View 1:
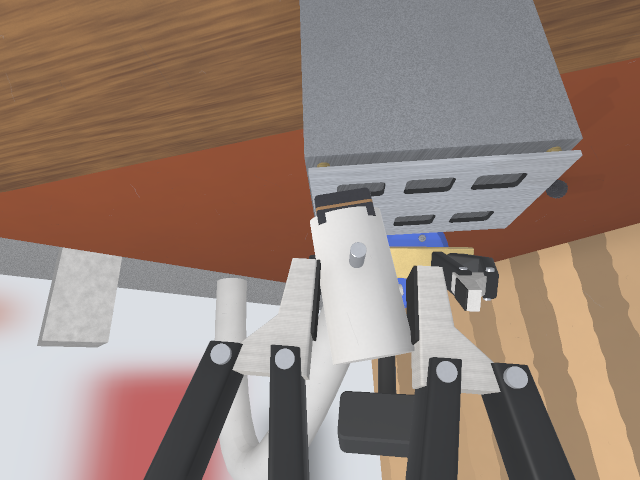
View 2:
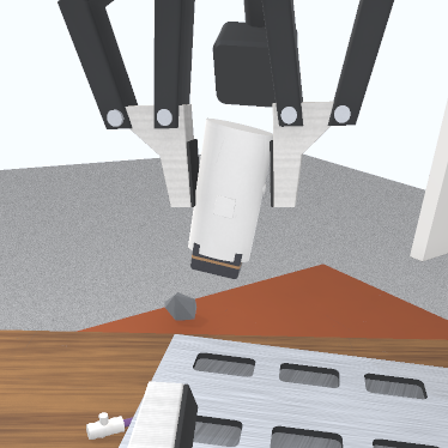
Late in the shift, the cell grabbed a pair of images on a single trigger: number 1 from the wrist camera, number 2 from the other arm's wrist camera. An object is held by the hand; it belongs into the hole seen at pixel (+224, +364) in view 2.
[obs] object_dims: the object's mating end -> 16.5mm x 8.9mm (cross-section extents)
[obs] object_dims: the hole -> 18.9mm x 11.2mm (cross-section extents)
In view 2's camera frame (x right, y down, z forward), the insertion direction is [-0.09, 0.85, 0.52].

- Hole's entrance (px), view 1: (360, 190)
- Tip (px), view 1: (341, 198)
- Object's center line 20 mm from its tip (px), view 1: (354, 259)
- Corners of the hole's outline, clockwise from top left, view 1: (336, 185), (386, 181), (383, 195), (337, 198)
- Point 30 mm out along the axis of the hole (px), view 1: (367, 262)
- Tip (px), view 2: (215, 269)
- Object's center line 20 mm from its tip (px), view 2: (225, 213)
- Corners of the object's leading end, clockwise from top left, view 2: (196, 260), (239, 270), (236, 279), (190, 268)
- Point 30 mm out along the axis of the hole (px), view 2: (230, 275)
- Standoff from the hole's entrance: 18.7 mm
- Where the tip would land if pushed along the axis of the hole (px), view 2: (213, 318)
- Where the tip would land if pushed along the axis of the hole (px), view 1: (337, 146)
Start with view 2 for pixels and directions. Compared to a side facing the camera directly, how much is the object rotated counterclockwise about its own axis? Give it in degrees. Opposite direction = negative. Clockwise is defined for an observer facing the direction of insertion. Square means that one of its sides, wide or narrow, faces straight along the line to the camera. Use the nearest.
-7
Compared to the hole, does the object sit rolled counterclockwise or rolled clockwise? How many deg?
1° clockwise
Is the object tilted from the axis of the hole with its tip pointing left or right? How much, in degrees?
7° left
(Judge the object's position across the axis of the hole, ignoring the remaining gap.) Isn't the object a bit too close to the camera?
No
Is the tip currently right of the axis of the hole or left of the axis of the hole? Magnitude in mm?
4.6 mm left
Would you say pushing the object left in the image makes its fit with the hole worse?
Yes
